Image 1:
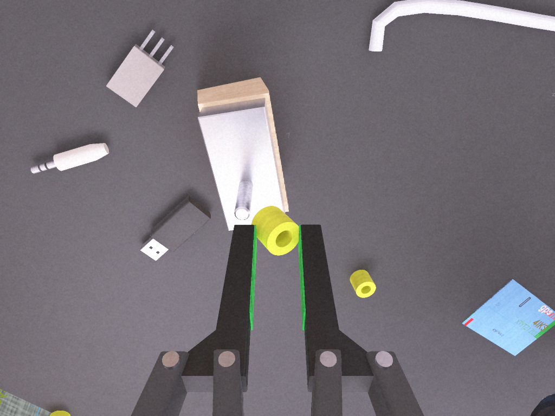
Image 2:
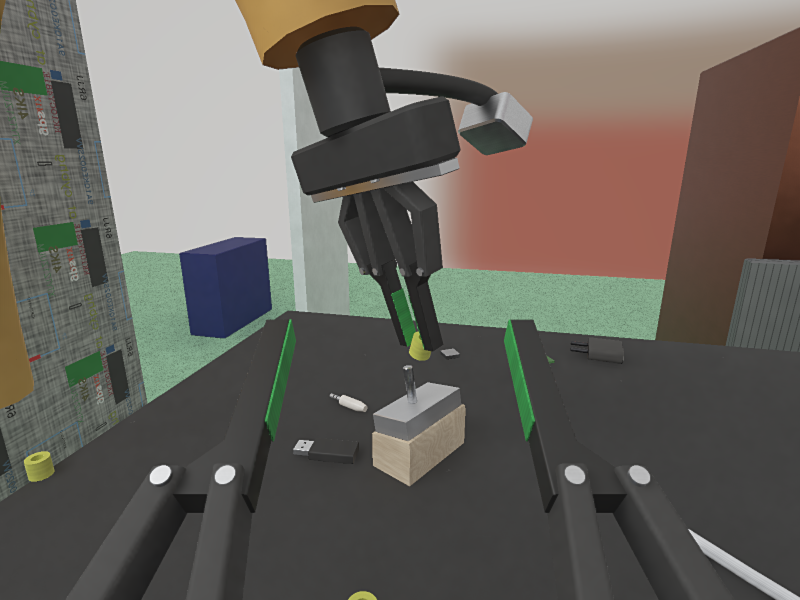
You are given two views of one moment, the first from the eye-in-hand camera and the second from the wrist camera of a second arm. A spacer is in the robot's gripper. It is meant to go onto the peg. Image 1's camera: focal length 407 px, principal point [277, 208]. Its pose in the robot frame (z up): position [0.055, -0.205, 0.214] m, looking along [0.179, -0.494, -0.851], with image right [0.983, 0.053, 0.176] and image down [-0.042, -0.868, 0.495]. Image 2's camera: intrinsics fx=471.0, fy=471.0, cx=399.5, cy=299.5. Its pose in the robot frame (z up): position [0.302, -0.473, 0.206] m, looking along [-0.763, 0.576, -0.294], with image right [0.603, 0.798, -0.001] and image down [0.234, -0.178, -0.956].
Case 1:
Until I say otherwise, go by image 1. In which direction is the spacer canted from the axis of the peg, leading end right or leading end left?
Left

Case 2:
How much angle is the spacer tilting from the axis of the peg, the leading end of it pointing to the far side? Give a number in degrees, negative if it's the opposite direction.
+4.3

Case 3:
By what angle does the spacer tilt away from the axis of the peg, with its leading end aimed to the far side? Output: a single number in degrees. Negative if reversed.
+4.3

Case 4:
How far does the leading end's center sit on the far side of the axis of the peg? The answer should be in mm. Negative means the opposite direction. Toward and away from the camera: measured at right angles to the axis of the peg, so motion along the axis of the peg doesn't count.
-4.0

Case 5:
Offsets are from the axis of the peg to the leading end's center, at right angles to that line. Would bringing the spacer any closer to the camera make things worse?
Yes
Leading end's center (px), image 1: [267, 221]
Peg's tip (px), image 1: [242, 214]
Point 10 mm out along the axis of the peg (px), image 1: [240, 228]
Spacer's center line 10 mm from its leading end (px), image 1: [279, 234]
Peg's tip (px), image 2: [407, 366]
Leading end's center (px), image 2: [419, 353]
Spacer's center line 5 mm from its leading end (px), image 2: [421, 348]
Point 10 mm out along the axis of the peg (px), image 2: [405, 352]
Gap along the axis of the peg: 9.7 mm
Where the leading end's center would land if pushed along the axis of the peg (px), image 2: [421, 367]
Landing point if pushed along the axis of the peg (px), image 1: [267, 208]

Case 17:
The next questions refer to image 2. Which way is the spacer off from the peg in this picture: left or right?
right

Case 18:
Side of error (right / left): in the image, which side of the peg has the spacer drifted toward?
Right
